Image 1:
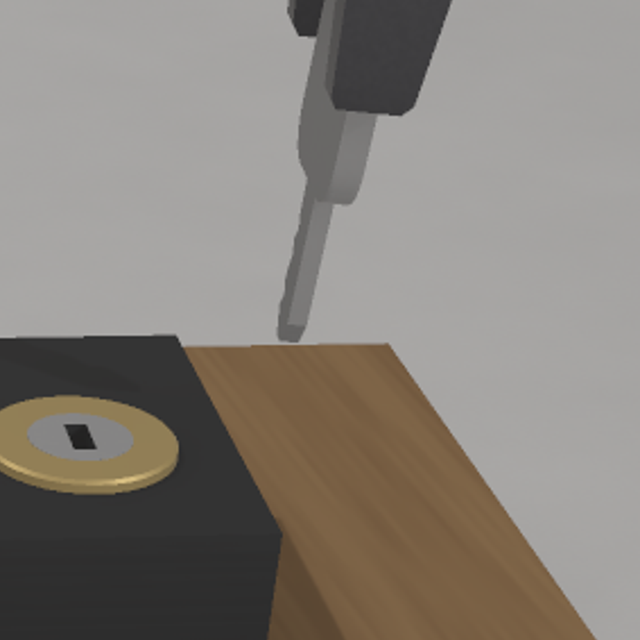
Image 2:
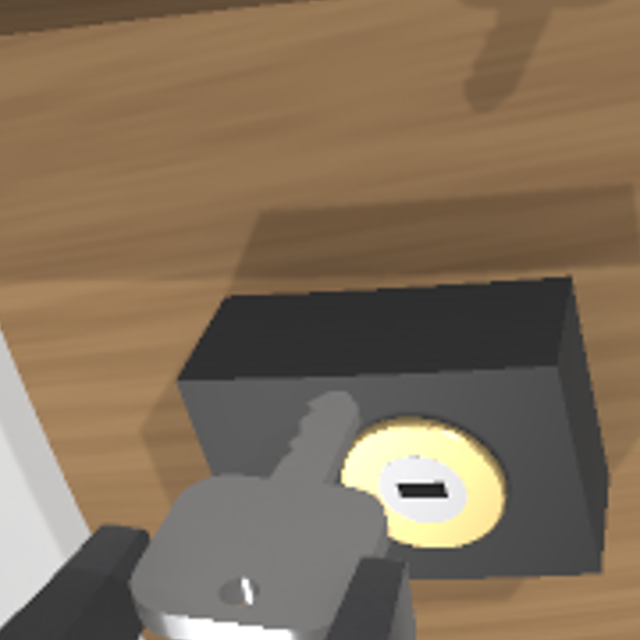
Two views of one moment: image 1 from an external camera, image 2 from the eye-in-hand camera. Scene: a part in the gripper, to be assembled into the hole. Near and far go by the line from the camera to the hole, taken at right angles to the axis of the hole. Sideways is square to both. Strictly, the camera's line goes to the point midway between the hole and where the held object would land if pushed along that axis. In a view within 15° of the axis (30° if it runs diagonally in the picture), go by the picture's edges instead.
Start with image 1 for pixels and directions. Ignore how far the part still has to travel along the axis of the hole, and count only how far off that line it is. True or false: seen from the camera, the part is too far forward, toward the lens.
False

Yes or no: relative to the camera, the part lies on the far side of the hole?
Yes

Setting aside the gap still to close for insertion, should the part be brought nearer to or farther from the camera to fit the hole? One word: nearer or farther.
nearer

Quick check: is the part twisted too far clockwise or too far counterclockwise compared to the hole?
clockwise

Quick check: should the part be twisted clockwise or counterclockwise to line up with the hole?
counterclockwise

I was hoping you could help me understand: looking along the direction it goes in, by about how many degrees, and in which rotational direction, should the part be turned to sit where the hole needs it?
6.7° counterclockwise

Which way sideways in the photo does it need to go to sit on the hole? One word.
left

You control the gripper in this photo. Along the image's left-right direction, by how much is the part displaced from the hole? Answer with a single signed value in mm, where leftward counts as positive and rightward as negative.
-22.1 mm

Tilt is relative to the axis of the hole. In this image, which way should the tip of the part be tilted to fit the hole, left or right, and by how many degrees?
Right, 4.3 degrees

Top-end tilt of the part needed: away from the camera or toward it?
The top end needs tilting 1.8° toward the camera.

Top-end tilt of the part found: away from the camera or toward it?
The top end is tilted 1.8° away from the camera.
